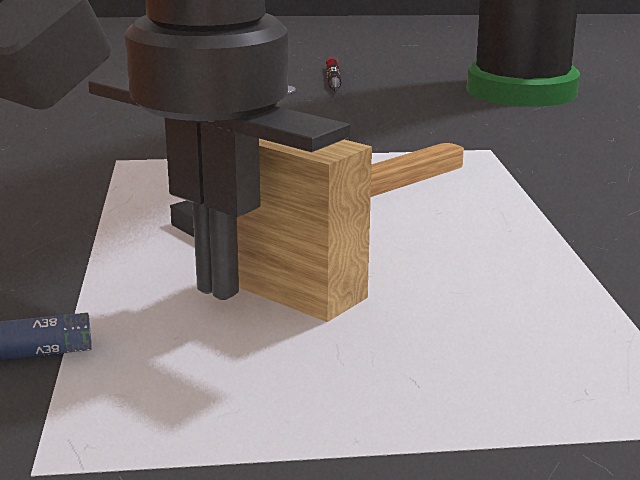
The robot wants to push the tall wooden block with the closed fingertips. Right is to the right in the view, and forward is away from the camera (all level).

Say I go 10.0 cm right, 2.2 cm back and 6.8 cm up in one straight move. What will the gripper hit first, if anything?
The tall wooden block
